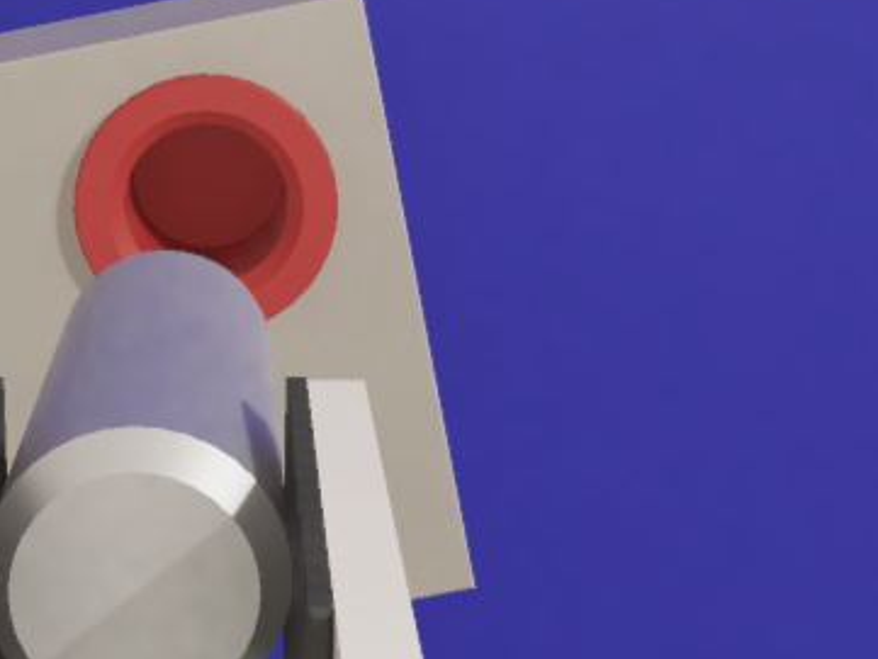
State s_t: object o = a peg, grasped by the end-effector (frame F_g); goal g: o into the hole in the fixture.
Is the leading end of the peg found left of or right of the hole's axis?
left

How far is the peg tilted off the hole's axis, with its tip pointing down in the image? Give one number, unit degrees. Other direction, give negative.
1

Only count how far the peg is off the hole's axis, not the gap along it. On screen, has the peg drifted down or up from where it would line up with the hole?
Up

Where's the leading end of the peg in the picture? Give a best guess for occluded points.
[166, 346]

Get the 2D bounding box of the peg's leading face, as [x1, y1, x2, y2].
[86, 267, 247, 424]

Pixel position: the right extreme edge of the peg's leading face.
[247, 346]

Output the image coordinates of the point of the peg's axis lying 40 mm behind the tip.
[142, 530]

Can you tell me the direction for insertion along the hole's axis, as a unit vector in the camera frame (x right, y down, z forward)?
[0.00, -0.12, 0.99]

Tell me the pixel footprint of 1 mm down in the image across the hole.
7.5

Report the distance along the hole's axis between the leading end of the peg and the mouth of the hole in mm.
Hard to tell when looking along the axis: about 54 to 75 mm. A look from the side would settle it.

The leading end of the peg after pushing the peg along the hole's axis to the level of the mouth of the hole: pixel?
[184, 202]
